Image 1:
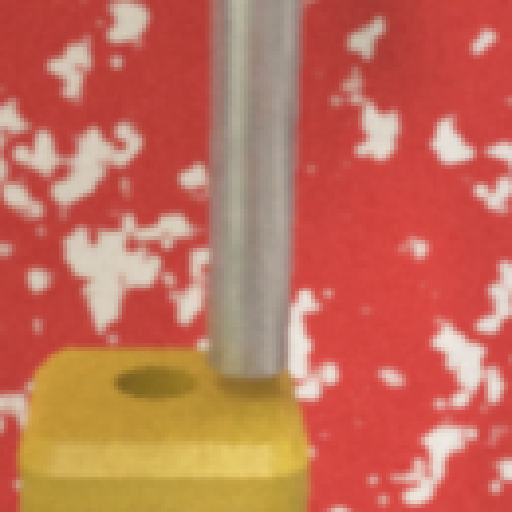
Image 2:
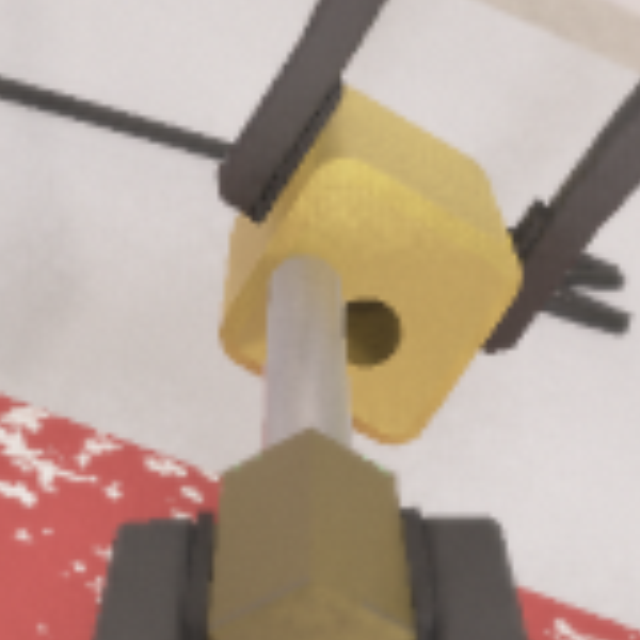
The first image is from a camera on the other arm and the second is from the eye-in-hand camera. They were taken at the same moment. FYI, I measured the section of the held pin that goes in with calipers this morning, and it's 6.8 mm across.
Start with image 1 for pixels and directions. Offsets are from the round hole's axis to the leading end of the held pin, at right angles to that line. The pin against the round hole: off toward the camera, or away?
toward the camera
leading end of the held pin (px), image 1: (247, 361)
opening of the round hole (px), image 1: (155, 382)
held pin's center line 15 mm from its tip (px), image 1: (252, 184)
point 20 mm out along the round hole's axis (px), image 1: (155, 148)
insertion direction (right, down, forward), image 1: [-0.01, 0.92, 0.40]
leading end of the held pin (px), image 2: (305, 289)
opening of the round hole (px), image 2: (365, 332)
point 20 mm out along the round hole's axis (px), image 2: (373, 408)
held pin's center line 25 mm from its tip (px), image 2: (306, 382)
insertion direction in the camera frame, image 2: [-0.03, -0.32, 0.95]
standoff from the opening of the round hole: 2 mm
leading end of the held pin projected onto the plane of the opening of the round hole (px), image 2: (305, 281)
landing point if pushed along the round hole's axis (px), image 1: (246, 389)

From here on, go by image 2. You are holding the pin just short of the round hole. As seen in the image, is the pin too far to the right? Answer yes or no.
No

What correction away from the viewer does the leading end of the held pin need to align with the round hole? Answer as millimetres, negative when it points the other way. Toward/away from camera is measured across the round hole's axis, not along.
5

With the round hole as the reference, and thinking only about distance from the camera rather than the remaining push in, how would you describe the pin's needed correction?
Further from the camera

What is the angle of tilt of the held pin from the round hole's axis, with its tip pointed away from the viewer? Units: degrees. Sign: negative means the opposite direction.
0
